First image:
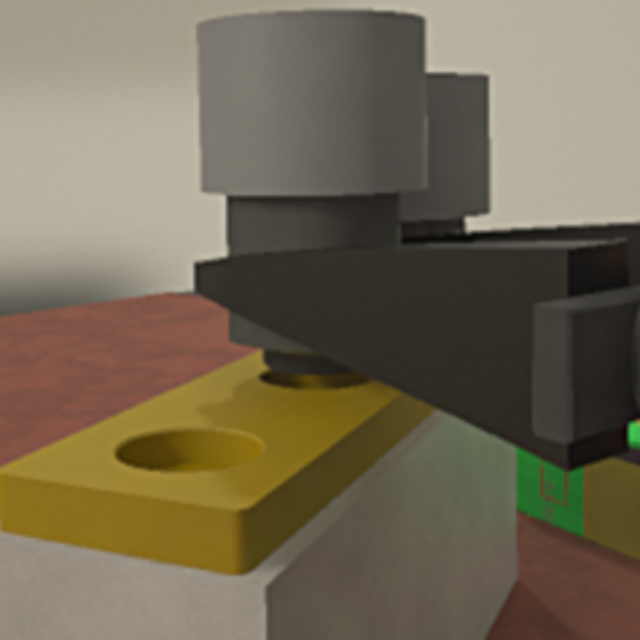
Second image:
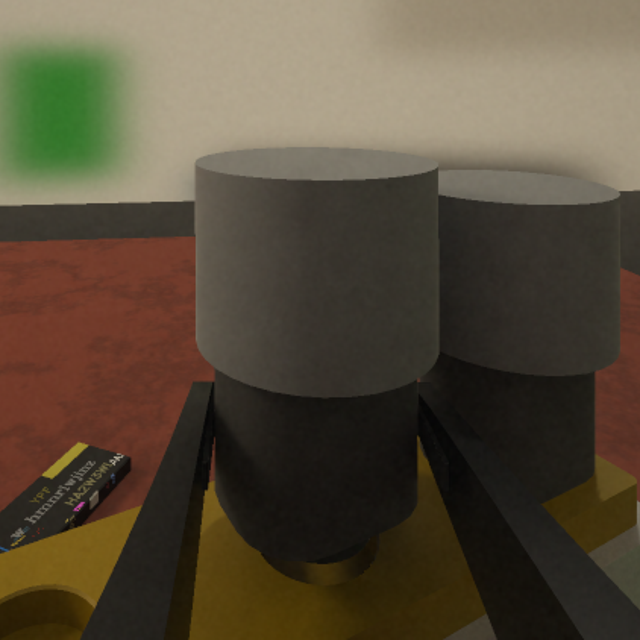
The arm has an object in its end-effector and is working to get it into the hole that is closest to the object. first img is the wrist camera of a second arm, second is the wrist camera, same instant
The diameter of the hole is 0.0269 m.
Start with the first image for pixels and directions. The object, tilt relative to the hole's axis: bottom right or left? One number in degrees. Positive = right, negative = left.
0
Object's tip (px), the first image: (317, 363)
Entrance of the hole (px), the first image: (317, 375)
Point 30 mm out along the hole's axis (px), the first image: (315, 249)
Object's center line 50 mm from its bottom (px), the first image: (312, 152)
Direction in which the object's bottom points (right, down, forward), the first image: [0.02, 1.00, 0.06]
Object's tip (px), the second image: (315, 517)
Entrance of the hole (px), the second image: (315, 530)
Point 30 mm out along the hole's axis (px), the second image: (315, 397)
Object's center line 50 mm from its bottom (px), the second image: (314, 294)
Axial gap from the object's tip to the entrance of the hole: 3.0 mm
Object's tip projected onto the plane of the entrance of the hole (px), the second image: (315, 531)
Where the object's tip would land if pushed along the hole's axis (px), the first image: (317, 375)
